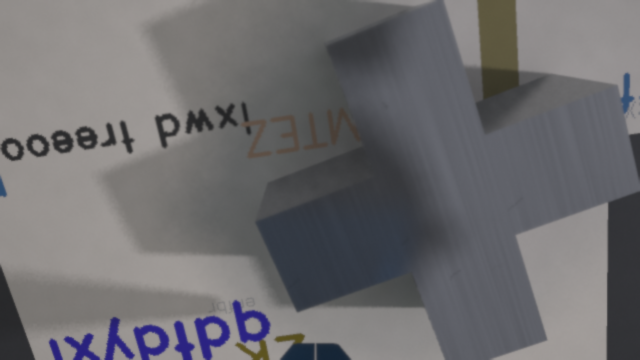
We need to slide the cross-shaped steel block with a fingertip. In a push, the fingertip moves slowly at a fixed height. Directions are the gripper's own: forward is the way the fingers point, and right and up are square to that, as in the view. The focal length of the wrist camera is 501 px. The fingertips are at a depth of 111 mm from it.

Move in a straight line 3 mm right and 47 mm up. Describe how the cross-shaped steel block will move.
It slides, and turns clockwise by about 40° (seen from above).
